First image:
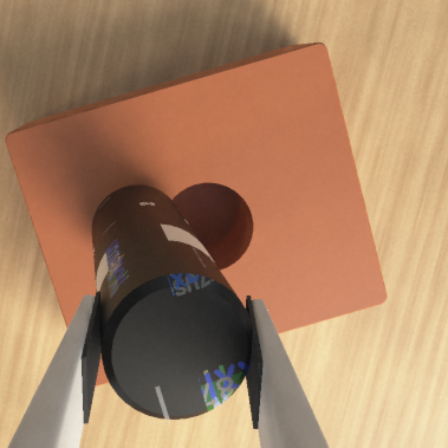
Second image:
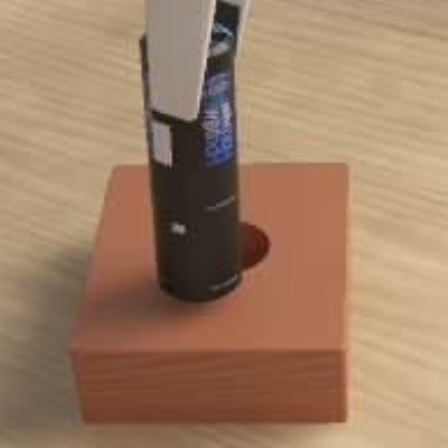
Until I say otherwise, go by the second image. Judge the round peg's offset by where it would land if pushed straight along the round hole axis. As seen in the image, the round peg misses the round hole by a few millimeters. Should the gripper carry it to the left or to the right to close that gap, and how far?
To the right, 10 mm
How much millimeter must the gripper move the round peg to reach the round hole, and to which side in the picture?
10 mm to the right
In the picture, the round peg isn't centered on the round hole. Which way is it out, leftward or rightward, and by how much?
Leftward, 10 mm
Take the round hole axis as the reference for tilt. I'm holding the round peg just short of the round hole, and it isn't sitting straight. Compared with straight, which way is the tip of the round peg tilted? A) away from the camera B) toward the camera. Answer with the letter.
B
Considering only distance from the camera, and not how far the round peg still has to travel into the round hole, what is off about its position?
It is too close to the camera
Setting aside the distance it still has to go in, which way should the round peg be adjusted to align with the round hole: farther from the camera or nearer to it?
Farther
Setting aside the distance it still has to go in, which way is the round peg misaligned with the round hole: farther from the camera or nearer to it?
Nearer
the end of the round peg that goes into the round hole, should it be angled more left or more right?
right
